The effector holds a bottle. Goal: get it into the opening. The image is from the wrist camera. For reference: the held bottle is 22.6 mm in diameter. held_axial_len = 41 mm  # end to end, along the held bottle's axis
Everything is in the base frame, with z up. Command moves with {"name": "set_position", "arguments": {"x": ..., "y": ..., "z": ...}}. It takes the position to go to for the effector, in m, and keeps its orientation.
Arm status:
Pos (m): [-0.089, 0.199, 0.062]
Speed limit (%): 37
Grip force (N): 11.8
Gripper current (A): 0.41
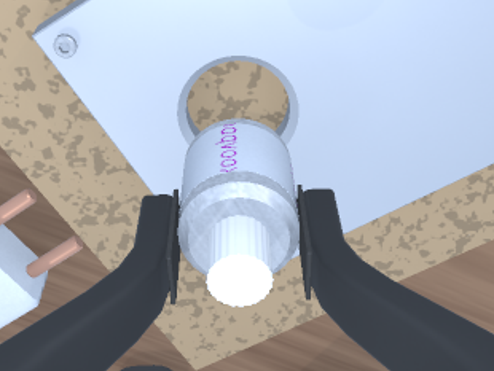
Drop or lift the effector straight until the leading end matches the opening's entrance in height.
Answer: {"name": "set_position", "arguments": {"x": -0.089, "y": 0.199, "z": 0.038}}
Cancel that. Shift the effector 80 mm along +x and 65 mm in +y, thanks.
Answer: {"name": "set_position", "arguments": {"x": -0.009, "y": 0.264, "z": 0.062}}
